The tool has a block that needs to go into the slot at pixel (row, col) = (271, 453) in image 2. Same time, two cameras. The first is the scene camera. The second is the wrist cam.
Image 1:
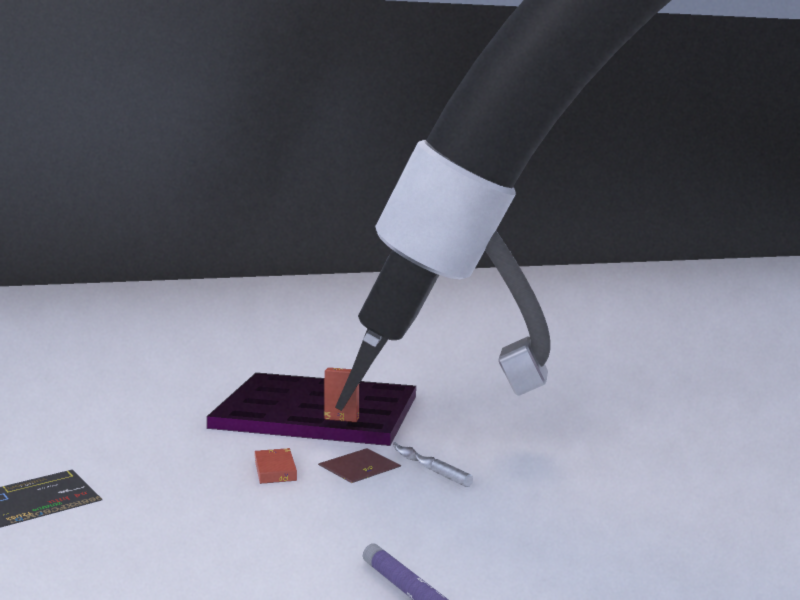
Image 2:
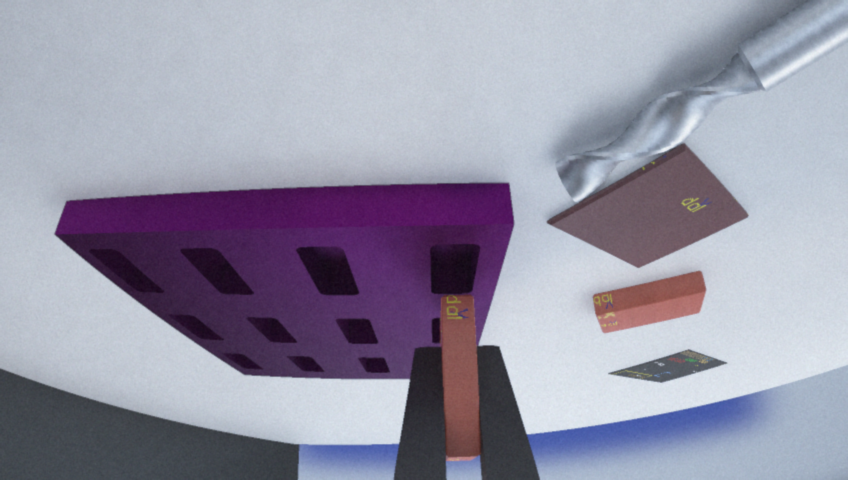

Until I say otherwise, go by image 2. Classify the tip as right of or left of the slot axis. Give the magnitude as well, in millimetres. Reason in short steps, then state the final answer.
Tip at (455, 311), slot at (453, 271)
Gap along the axis ≈ 3.3 mm
Pushed straight in, it lands at (454, 299)
Its miss has a component of 0.4 px right
Scale that way ≈ 4.06 px/mm
Offset = 0.4 / 4.06 = 0.1 mm
Final answer: Right, 0.1 mm
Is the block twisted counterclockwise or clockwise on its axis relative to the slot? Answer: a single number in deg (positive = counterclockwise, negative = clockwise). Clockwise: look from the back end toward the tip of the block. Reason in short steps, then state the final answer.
Across its tip, its midline runs from (443, 311) to (467, 310)
Matched to the slot, that would run from (443, 311) to (467, 310)
So it's rolled about 0°
Final answer: 0
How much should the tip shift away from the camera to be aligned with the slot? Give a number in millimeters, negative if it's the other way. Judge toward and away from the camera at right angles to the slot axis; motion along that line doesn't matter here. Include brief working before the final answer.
Image 2: tip at (455, 311), slot at (453, 271)
Image 1: tip at (341, 419), slot at (365, 425)
Let g be the gap along the axis, d the offset away from image 2's camera, and s the offset to the right in image 2
s ≈ 0.1 mm
In image 2 it looks 10.3 mm out along the axis: 0.91 g + 0.42 d = 10.3
In image 1 it looks -17.2 mm across the axis (right is positive): -0.99 d - 0.17 s = -17.2
Solving: g = 3.3 mm, d = 17.4 mm
Final answer: -17.4
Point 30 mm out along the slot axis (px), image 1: (365, 386)
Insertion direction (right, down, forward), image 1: [-0.02, 0.97, 0.24]
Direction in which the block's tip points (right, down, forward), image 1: [-0.02, 0.97, 0.24]
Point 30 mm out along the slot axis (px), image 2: (458, 402)
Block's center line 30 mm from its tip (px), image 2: (459, 426)
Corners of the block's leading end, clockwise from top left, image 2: (443, 295), (470, 294), (465, 324), (442, 325)
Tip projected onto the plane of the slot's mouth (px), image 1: (341, 423)
